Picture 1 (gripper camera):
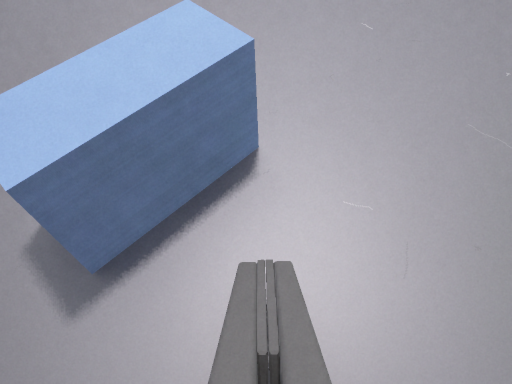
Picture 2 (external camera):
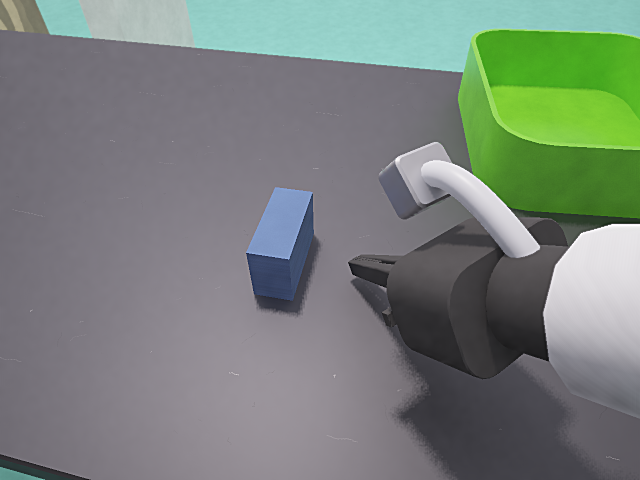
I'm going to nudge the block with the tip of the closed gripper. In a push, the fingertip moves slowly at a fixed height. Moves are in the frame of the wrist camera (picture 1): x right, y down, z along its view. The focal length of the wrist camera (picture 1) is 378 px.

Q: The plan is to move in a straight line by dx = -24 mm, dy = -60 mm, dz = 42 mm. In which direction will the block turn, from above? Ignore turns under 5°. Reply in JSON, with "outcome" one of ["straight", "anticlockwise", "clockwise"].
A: {"outcome": "anticlockwise"}

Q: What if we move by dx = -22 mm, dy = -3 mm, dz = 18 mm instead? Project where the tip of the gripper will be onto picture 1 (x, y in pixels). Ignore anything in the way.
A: (196, 256)

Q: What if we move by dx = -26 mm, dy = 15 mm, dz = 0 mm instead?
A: (171, 332)

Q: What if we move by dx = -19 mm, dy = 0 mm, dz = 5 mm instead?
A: (201, 273)
